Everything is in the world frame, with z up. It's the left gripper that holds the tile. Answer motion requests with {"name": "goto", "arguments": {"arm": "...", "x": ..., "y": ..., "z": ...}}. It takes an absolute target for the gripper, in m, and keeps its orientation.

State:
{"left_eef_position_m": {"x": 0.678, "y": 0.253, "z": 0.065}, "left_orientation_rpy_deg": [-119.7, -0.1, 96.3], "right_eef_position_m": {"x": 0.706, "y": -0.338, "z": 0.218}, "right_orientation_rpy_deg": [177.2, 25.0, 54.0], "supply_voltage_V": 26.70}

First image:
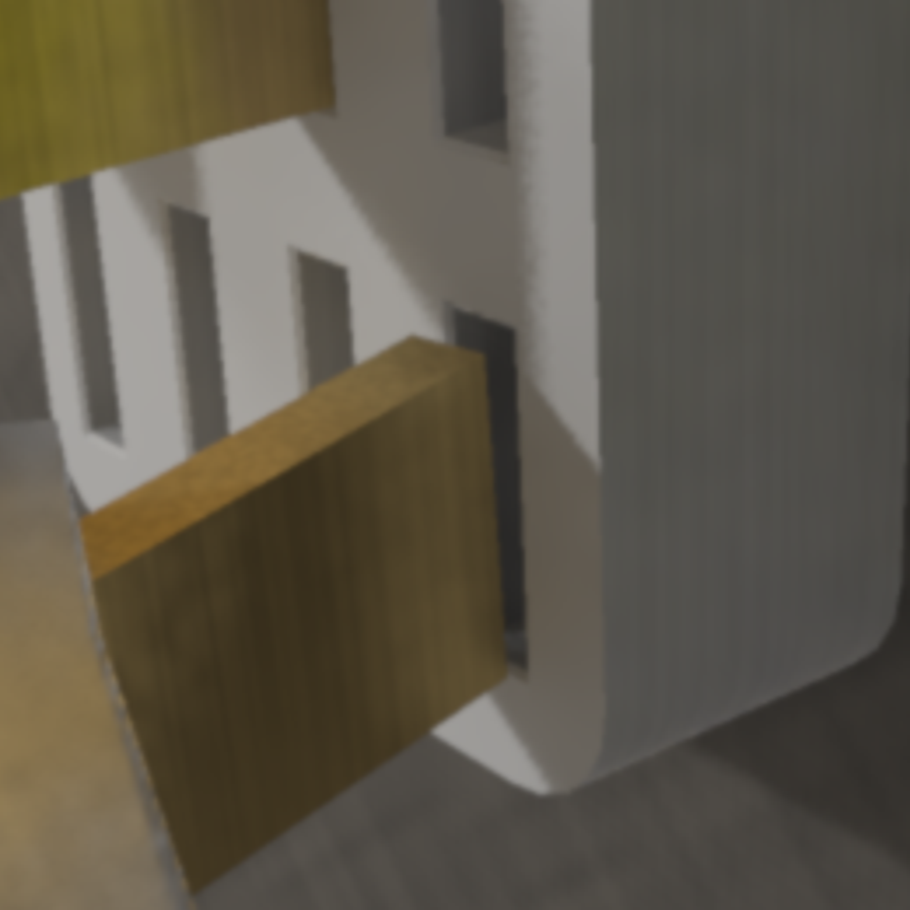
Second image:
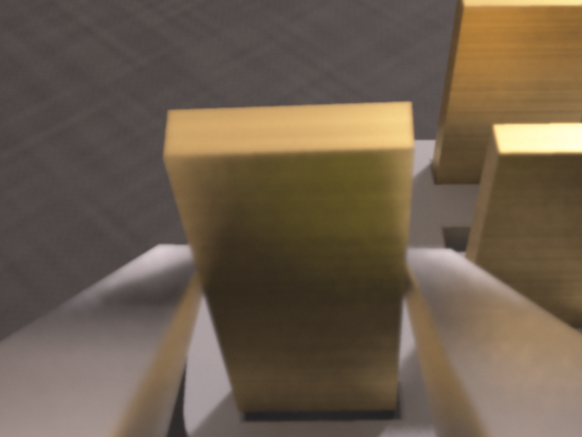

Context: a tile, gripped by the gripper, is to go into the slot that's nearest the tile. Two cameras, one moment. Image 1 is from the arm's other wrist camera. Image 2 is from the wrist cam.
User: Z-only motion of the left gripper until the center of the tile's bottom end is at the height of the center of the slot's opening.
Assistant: {"name": "goto", "arguments": {"arm": "left", "x": 0.678, "y": 0.253, "z": 0.063}}
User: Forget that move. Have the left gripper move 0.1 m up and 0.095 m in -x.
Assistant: {"name": "goto", "arguments": {"arm": "left", "x": 0.583, "y": 0.253, "z": 0.165}}
